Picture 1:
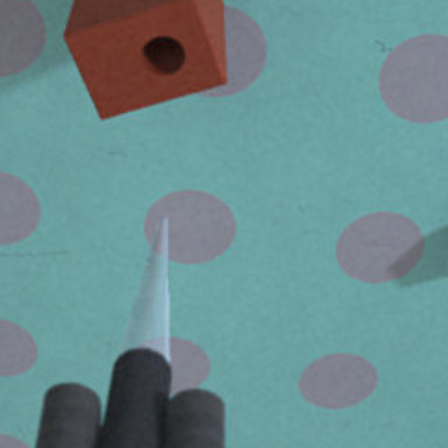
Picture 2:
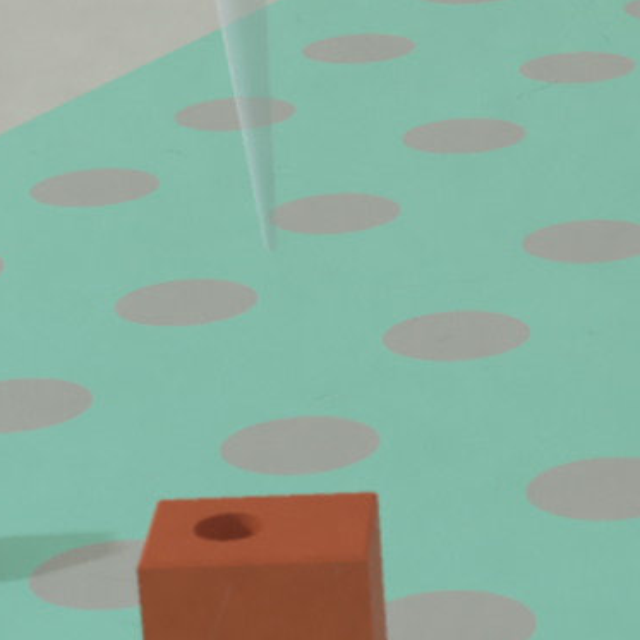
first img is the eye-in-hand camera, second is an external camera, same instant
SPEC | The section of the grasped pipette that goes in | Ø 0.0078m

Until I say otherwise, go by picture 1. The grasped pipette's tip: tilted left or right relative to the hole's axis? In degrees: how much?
Right, 2 degrees

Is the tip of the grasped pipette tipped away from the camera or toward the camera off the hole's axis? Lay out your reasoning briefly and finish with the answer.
Tip at (163, 220)
50 mm back along its center line: (141, 379)
If it were straight, that would be at (149, 416)
The difference has a component of 34.0 px toward the camera
At about 4.63 px/mm, that's 34.0 / 4.63 = 7.3 mm
Its tail end leans asin(7.3 / 50) = 8° that way, so its tip points away from the camera
Answer: Away

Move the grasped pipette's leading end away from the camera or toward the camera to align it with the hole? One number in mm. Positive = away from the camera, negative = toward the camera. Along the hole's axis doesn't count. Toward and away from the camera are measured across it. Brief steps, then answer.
Picture 1: tip at (163, 220), hole at (163, 56)
Picture 2: tip at (271, 248), hole at (229, 526)
Let g be the gap along the axis, d the offset away from picture 1's camera, and s the offset to the right in picture 1
s ≈ 2.3 mm
In picture 1 it looks 30.9 mm out along the axis: 0.44 g + 0.9 d - 0.01 s = 30.9
In picture 2 it looks 34.8 mm out along the axis: 0.92 g + 0.33 d + 0.19 s = 34.8
Solving: g = 30.3 mm, d = 19.5 mm
Answer: -19.5

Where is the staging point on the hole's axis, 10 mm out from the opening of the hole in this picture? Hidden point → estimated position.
(161, 78)

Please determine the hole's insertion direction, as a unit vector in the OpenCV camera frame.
[0.07, -0.63, 0.77]

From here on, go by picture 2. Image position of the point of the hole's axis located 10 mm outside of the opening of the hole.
(223, 452)

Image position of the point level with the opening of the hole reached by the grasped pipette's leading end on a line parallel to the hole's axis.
(287, 468)

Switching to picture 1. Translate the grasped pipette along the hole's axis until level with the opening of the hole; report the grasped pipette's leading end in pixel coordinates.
(168, 138)
